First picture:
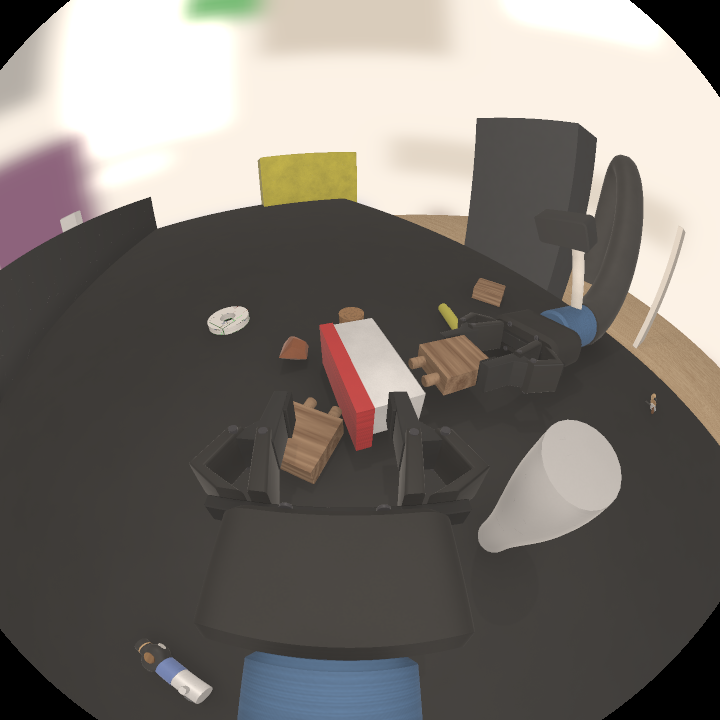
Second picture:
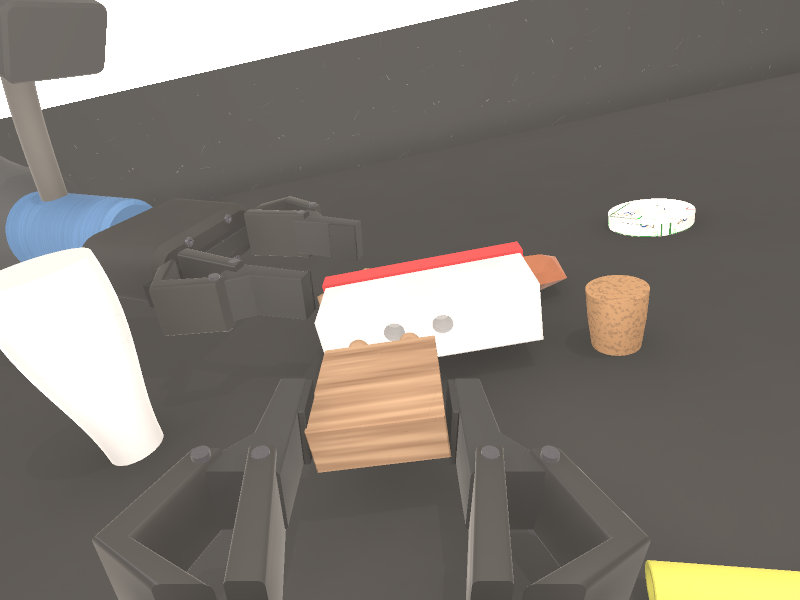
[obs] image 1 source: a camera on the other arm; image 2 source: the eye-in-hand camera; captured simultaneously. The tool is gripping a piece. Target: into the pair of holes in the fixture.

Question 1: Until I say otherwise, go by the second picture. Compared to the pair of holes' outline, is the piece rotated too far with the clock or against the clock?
with
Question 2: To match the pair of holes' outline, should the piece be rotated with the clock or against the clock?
against
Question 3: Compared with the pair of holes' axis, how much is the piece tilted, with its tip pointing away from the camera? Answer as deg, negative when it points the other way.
0
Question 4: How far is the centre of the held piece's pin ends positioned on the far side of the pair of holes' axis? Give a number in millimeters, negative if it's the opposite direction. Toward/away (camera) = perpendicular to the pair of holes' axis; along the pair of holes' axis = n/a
1.7
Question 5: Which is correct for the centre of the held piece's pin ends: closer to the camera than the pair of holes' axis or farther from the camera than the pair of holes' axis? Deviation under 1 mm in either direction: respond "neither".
farther
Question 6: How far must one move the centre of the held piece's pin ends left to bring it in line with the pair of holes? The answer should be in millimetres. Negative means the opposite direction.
-14.2
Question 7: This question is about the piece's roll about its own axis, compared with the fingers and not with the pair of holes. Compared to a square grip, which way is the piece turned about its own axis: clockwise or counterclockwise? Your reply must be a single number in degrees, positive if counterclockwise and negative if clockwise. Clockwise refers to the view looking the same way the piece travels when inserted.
9
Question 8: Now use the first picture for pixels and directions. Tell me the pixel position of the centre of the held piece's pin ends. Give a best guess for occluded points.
(416, 372)
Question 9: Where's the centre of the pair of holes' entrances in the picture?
(397, 363)
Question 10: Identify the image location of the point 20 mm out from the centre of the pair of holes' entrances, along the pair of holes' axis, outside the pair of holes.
(420, 358)
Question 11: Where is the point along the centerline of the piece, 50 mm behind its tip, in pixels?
(470, 358)
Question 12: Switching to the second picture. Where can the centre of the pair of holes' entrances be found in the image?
(418, 328)
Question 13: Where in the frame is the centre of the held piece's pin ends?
(384, 344)
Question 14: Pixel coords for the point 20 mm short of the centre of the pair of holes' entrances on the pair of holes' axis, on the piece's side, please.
(420, 354)
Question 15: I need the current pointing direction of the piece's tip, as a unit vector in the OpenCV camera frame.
[0.00, -0.46, 0.89]
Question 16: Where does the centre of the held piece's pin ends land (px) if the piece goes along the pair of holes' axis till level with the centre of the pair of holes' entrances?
(384, 332)
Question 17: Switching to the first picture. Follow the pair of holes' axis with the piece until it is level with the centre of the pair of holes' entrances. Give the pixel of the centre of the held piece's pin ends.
(405, 375)
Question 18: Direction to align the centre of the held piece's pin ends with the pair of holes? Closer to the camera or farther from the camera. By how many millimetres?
farther, 10.6 mm
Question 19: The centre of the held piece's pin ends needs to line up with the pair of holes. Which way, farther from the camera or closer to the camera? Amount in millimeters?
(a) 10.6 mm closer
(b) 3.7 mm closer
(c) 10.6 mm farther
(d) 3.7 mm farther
c
